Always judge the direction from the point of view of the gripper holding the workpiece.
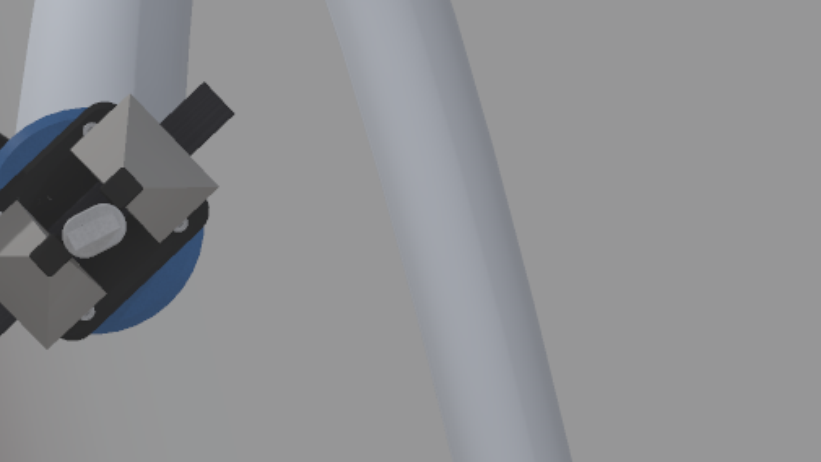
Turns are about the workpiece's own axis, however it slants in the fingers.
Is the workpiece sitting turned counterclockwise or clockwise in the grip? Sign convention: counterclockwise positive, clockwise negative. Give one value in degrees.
16

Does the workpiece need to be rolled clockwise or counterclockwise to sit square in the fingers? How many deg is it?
16° clockwise
